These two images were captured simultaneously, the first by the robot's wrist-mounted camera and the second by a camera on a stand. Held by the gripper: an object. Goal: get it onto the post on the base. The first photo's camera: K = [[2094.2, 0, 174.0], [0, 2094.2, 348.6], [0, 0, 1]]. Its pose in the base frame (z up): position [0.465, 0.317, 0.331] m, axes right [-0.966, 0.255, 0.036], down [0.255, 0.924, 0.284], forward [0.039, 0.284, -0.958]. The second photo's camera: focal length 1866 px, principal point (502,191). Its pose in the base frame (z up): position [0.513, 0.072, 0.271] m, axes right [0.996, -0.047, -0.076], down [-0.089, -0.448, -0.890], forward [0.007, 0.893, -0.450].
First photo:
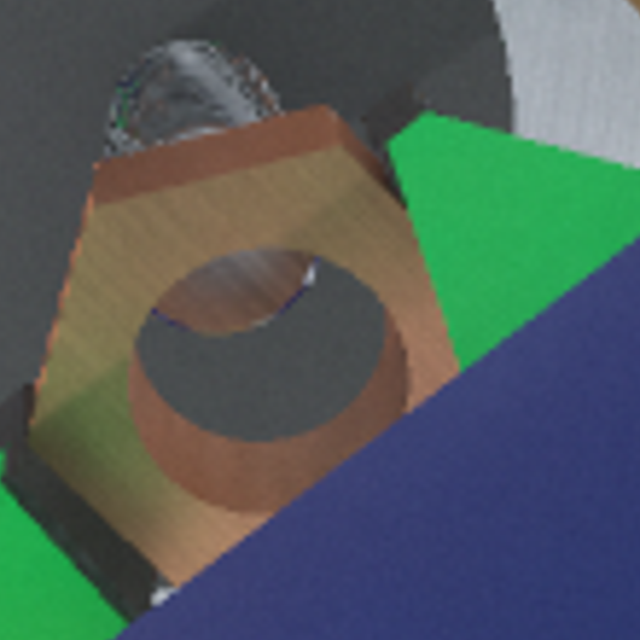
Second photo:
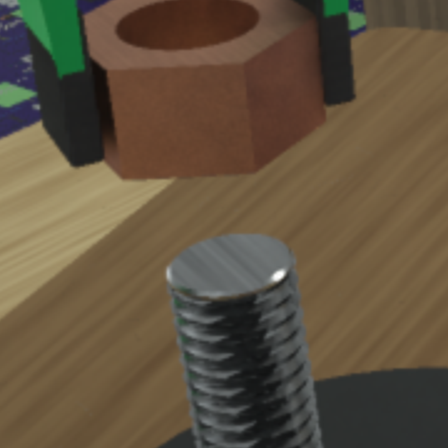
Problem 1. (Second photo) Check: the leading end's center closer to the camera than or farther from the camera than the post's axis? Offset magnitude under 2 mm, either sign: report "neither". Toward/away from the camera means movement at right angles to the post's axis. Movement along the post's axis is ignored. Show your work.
The second photo: leading end at (201,129), post at (229,261)
The first photo: leading end at (259,321), post at (218,234)
Let g be the gap along the axis, d the offset away from the second photo's camera, and s the offset to the right in the second photo
s ≈ -1.2 mm
In the second photo it looks 23.9 mm out along the axis: 0.88 g + 0.47 d = 23.9
In the first photo it looks 9.2 mm out along the axis: 0.24 g + 0.96 d + 0.17 s = 9.2
Solving: g = 25.3 mm, d = 3.5 mm
So: Farther
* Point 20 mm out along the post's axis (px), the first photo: (230,280)
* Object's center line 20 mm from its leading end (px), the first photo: (268,383)
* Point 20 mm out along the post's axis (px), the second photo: (213,163)
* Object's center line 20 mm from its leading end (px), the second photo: (188,24)
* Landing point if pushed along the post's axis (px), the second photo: (221,253)
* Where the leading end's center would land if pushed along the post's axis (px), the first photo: (242,258)
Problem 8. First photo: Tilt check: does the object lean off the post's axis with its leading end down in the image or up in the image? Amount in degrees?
0°
